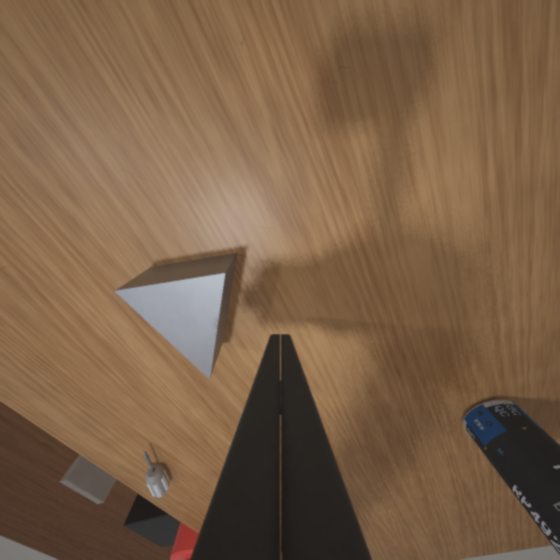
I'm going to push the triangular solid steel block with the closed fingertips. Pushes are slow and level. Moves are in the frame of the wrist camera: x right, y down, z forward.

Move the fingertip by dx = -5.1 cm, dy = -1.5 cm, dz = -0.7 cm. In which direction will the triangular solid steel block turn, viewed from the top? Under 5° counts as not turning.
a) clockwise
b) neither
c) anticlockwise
b
